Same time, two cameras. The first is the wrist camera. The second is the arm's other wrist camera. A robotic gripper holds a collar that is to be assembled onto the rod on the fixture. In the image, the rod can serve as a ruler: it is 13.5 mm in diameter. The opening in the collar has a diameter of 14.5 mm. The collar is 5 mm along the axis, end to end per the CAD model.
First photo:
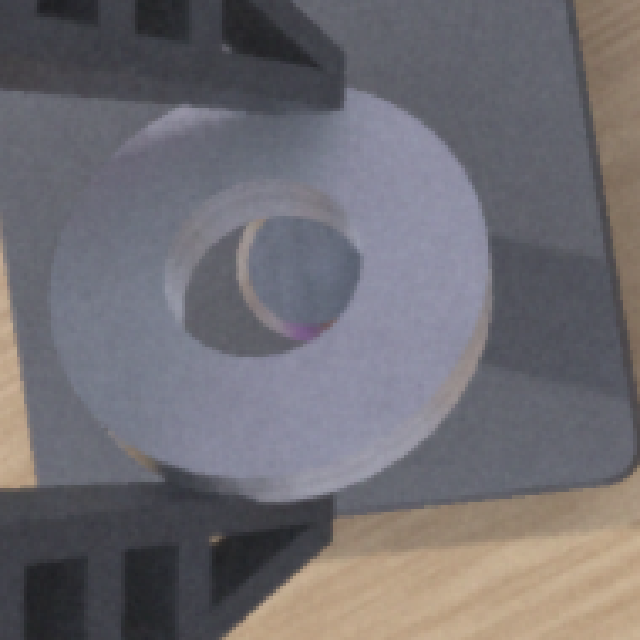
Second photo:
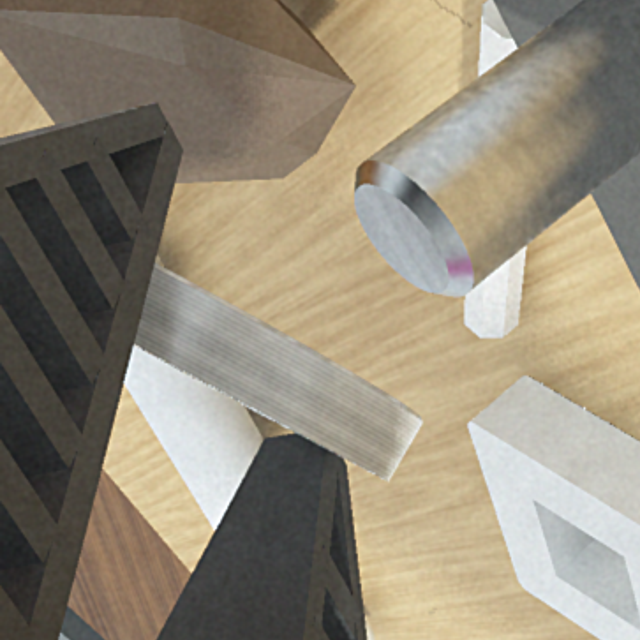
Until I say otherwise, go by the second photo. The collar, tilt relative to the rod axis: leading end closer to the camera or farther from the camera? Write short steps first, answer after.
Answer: If it were straight, the collar would be seen about 72° from end-on
It's seen about 88° from end-on
Its back end leans 88 - 72 = 16° farther from the camera, so its leading end points closer to the camera
So: Closer
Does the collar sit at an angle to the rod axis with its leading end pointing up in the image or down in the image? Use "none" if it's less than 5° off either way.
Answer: Up
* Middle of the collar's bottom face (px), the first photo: [276, 299]
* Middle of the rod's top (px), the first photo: [308, 263]
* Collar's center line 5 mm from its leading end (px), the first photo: [263, 268]
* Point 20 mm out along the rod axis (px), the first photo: [249, 255]
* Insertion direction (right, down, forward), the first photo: [0.26, 0.00, 0.97]
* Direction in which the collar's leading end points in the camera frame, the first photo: [0.21, 0.44, 0.87]
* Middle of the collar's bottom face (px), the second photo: [236, 316]
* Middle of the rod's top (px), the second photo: [401, 239]
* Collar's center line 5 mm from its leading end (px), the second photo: [201, 374]
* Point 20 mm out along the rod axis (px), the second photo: [204, 392]
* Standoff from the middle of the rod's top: 14.8 mm
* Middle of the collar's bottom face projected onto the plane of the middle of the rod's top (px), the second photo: [381, 206]
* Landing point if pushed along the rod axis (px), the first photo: [316, 299]
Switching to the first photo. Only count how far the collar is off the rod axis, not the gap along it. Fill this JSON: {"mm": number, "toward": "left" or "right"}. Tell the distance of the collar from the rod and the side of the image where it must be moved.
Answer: {"mm": 0.7, "toward": "left"}
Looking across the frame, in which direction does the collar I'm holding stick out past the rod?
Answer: To the right.
